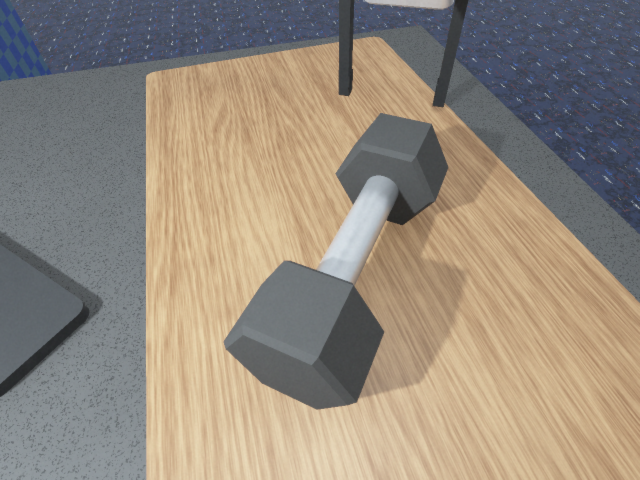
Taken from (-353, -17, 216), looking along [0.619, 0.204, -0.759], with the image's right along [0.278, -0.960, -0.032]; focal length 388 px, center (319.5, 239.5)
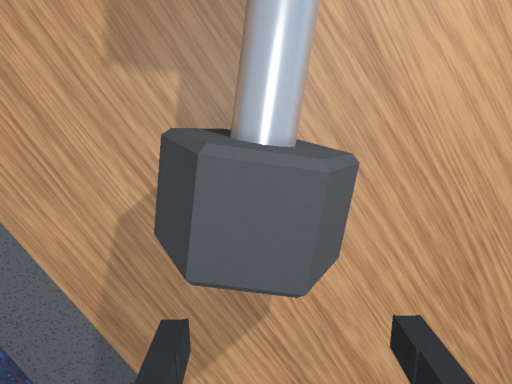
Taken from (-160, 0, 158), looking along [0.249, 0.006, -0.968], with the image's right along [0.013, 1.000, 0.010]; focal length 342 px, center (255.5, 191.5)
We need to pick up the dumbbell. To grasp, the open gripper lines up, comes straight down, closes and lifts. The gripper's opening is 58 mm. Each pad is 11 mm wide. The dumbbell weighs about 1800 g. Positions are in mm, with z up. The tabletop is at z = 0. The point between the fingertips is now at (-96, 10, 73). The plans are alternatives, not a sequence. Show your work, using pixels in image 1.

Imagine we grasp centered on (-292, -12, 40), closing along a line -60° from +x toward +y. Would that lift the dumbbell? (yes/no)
Open fingertips: (297, 413) and (421, 380)
Their height above the table: 40 mm
Way in: clear.
The fingers overlap it by 6 mm from their tips.
They meet a corner or a slope.
That's too steep for friction to hold.
Answer: no

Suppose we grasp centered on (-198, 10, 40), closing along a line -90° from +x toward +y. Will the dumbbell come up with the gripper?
Open fingertips: (313, 223) and (407, 241)
Their height above the table: 40 mm
Way in: clear.
The fingers overlap it by 4 mm from their tips.
They meet a corner or a slope.
That's too steep for friction to hold.
Answer: No.
